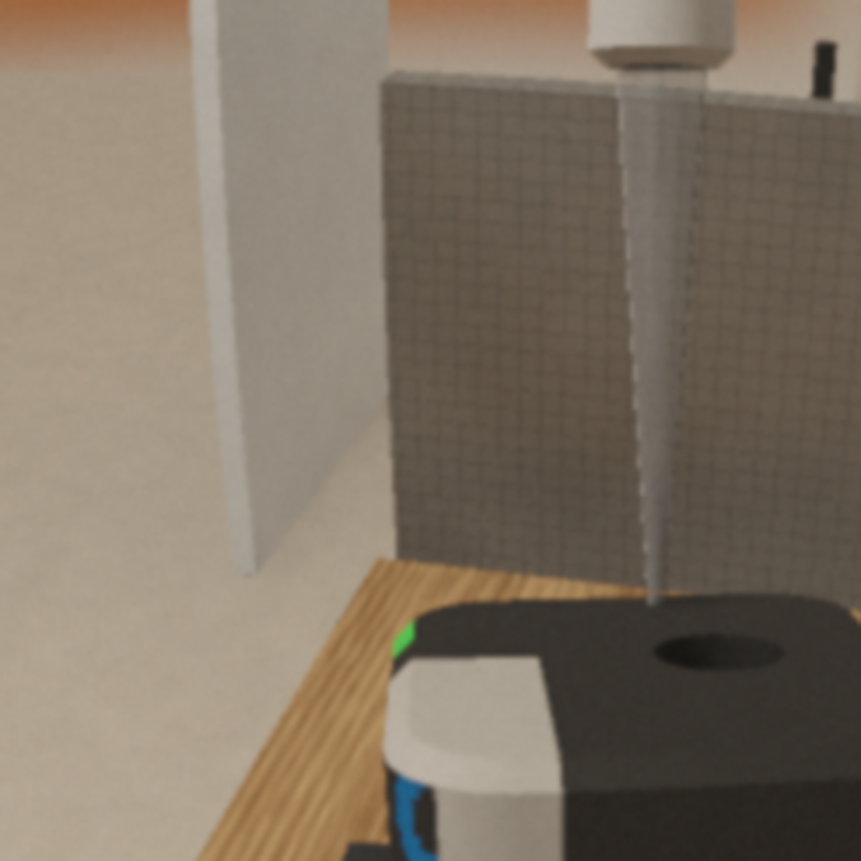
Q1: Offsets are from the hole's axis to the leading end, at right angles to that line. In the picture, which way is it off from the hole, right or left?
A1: left
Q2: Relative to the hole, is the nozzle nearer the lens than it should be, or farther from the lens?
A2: Farther
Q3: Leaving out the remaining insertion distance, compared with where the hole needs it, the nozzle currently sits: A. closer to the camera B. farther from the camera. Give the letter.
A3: B
